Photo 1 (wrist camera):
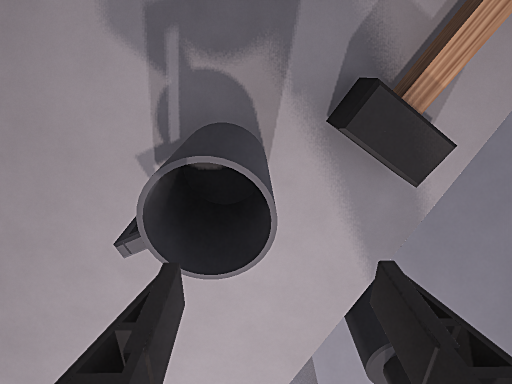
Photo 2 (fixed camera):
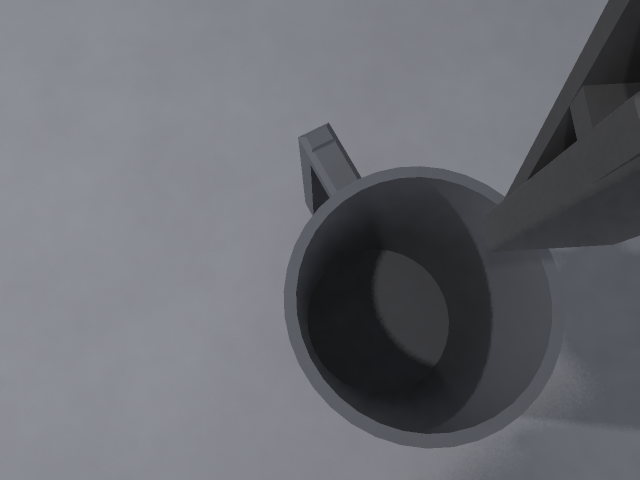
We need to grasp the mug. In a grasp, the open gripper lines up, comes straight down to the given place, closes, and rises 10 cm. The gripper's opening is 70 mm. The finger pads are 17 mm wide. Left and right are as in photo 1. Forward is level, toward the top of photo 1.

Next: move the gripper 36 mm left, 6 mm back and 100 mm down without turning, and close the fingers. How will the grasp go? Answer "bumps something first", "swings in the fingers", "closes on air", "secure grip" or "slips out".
bumps something first
